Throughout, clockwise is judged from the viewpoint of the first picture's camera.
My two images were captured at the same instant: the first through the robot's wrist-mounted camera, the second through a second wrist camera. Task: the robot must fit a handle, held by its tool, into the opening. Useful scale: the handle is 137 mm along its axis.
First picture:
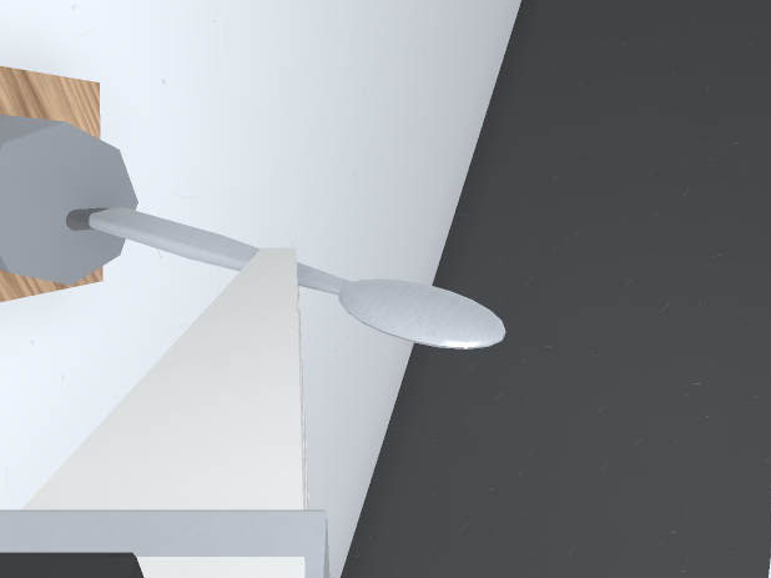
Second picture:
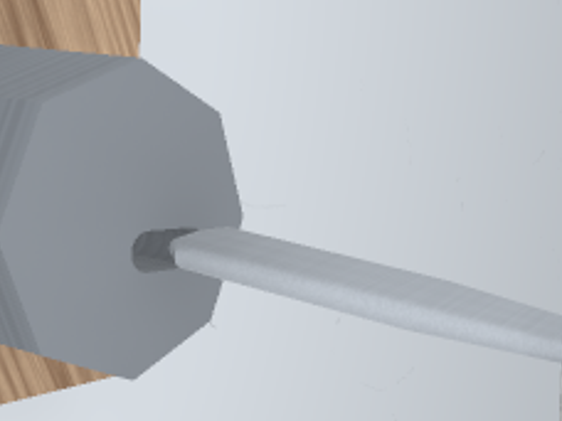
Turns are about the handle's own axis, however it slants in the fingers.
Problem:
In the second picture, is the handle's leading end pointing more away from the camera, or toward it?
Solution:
away
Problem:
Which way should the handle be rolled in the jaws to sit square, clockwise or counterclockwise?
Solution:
counterclockwise
